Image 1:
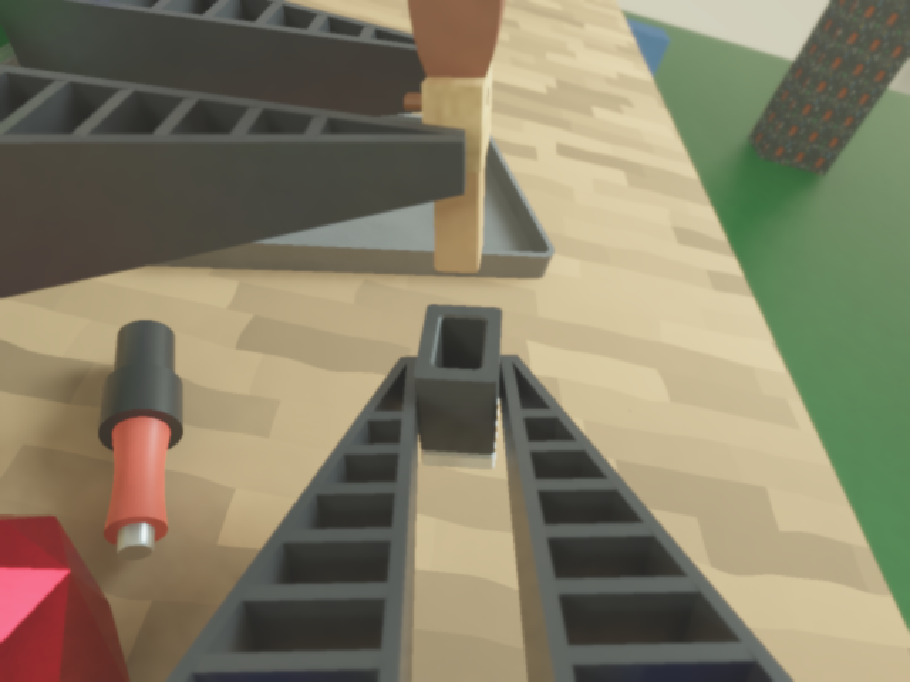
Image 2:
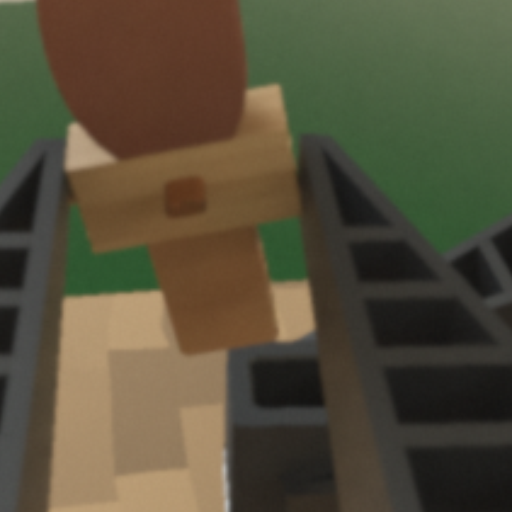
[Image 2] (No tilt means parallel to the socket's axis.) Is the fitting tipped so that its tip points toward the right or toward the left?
Its tip points toward the right.

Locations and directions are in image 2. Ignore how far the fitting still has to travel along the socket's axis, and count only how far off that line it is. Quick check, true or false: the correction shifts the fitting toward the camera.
False

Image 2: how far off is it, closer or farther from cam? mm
closer, 2.6 mm

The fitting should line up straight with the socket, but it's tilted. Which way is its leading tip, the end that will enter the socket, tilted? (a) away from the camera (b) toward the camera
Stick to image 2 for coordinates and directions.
a

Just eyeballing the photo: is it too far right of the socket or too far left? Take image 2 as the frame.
It's too far left.

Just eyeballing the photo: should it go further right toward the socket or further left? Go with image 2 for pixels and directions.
It should go further right.

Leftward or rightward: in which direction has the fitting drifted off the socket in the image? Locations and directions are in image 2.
Leftward
